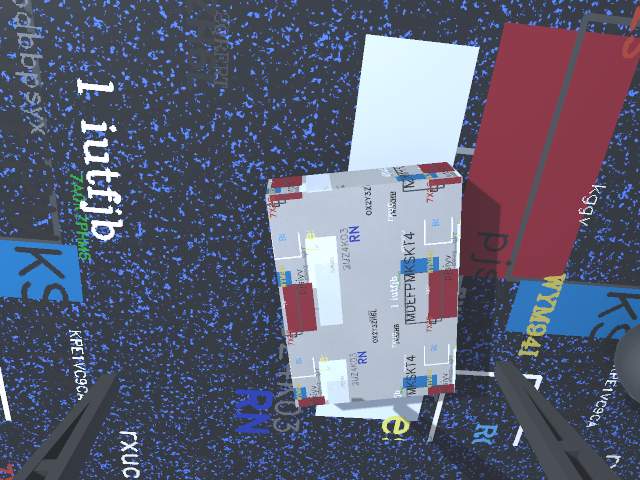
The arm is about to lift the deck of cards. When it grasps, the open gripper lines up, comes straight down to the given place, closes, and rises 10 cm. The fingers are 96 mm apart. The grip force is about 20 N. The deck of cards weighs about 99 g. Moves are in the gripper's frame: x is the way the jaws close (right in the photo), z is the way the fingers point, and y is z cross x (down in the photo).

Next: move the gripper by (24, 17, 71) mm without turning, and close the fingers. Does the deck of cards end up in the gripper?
Yes.

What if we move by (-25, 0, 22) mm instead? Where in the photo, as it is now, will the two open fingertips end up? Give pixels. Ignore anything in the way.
(60, 331) and (386, 321)

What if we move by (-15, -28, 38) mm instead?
(93, 221) and (412, 214)
